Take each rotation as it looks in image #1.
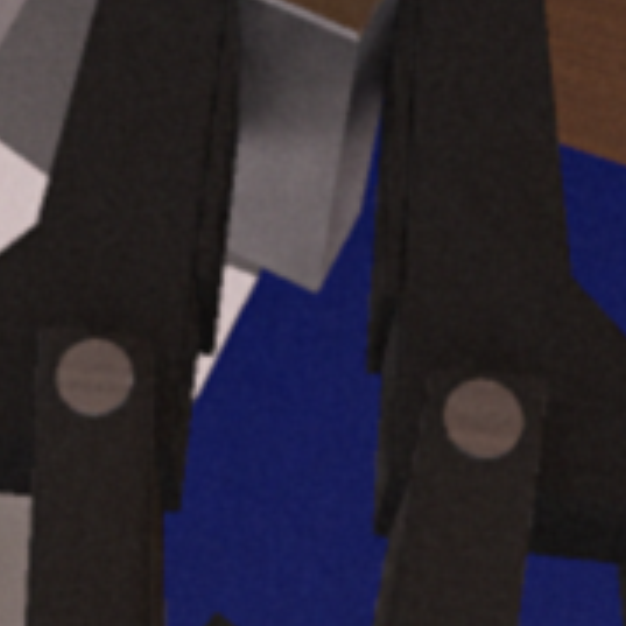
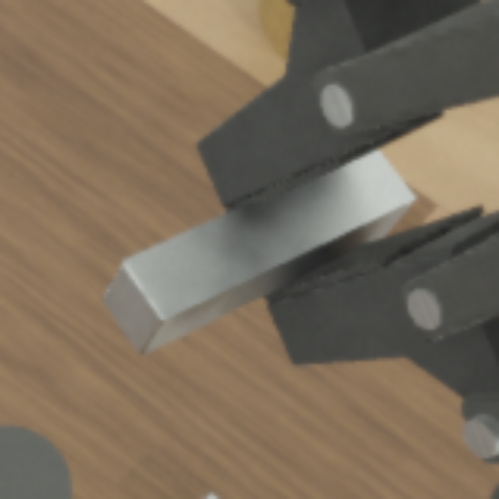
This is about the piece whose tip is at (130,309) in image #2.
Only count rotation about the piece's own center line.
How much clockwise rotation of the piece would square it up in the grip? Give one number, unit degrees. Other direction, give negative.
-22
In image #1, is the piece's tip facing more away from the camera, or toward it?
away
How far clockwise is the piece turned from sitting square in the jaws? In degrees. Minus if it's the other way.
+22
